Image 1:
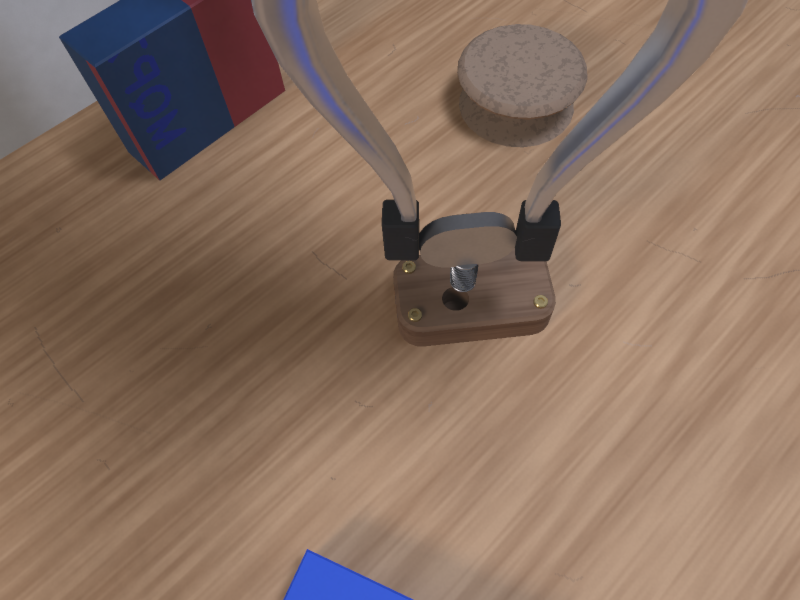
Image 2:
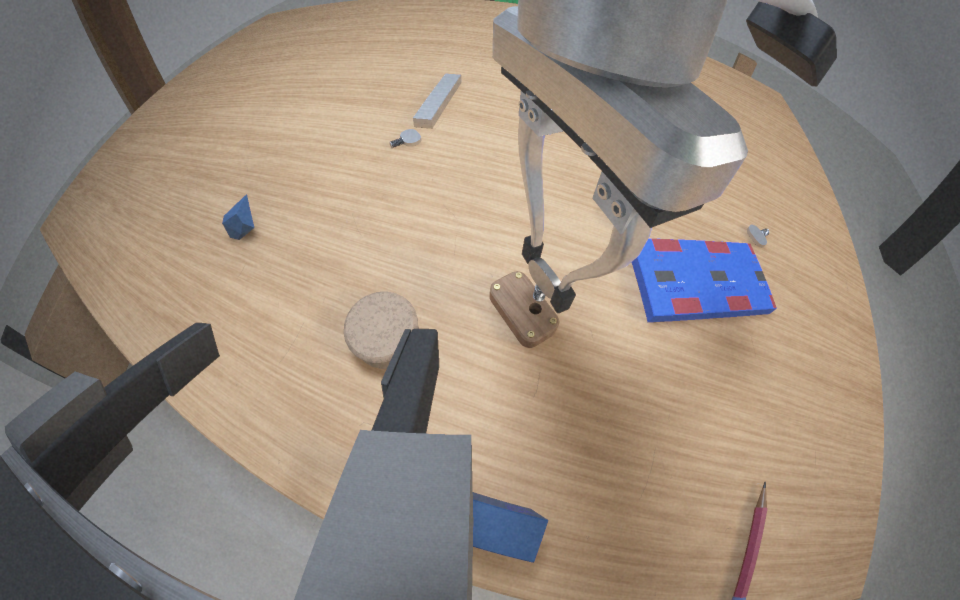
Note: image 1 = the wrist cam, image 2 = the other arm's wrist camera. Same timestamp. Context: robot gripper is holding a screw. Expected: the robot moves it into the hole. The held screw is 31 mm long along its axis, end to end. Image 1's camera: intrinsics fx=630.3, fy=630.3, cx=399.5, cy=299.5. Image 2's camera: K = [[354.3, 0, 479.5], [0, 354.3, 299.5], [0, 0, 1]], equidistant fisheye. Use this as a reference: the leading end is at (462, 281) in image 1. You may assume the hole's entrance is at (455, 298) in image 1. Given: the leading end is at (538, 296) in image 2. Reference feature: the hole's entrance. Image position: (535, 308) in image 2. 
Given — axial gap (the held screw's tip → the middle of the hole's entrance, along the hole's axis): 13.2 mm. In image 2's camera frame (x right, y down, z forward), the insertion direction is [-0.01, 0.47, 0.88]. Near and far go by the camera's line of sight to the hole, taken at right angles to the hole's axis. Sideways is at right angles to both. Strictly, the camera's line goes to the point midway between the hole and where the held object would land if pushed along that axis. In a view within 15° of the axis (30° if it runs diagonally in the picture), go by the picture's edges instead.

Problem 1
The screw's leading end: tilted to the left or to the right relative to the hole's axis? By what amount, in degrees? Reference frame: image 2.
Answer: 0°
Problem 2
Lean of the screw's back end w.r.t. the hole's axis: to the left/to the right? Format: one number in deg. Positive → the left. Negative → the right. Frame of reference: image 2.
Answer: 0
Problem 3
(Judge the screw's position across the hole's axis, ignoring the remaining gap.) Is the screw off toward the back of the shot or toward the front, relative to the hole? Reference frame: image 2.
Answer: Toward the back
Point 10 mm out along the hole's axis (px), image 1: (457, 283)
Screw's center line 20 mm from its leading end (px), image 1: (466, 244)
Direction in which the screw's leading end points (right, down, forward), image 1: [0.03, 0.48, 0.88]
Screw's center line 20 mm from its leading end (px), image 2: (544, 279)
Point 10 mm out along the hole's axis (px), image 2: (537, 301)
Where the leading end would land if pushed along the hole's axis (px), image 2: (535, 305)
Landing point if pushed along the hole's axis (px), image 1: (460, 302)
